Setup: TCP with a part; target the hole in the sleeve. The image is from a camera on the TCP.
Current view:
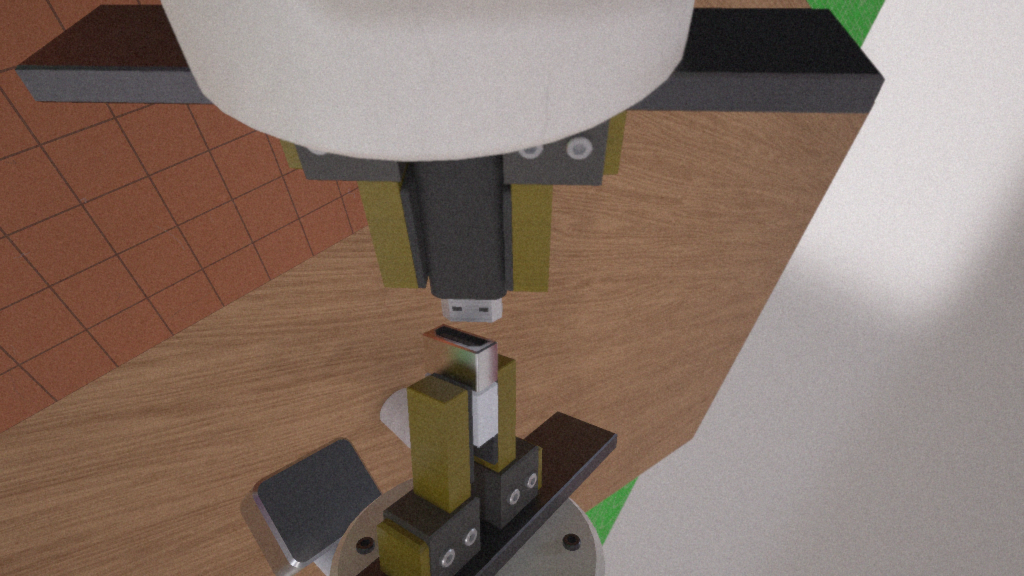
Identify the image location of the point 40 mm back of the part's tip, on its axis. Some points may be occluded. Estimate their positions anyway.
x=459, y=164
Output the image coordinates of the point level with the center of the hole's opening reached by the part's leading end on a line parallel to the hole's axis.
x=472, y=329
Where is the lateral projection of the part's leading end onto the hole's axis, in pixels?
x=458, y=323
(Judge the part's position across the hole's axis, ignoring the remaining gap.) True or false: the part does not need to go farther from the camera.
True
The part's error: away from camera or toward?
Away from the camera.
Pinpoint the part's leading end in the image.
x=472, y=316
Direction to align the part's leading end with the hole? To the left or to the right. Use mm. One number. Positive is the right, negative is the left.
-3
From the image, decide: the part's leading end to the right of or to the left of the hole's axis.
right
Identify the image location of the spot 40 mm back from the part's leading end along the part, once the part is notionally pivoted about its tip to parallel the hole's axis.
x=468, y=143
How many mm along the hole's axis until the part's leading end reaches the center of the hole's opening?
3 mm
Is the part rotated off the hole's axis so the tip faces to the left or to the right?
right
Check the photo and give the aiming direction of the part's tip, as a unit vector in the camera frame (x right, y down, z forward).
[0.02, 0.76, 0.65]
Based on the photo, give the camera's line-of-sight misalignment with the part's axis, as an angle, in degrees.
47°
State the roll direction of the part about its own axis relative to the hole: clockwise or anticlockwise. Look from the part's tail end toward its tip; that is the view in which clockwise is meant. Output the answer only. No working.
anticlockwise
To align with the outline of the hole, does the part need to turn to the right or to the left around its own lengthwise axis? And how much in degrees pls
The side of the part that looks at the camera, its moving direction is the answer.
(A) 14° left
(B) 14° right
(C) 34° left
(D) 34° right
C
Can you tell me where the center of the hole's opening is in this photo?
x=459, y=336
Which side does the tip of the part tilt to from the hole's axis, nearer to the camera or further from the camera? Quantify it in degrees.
further, 20°
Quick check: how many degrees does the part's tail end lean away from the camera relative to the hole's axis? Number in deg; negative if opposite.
-20
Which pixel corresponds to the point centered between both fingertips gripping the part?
x=468, y=271
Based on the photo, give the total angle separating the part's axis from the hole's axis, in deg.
21°
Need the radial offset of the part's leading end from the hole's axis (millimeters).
5 mm
